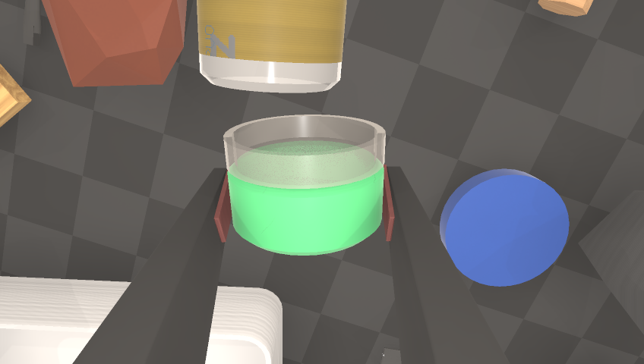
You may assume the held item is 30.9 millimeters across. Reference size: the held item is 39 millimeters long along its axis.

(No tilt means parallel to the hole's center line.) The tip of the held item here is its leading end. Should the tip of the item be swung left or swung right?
It should be swung right.
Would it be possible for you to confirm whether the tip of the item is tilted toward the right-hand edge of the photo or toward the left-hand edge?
It is tilted toward the left-hand edge.
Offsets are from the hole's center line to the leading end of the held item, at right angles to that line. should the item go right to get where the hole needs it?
yes
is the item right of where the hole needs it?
no
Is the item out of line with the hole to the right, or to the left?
left
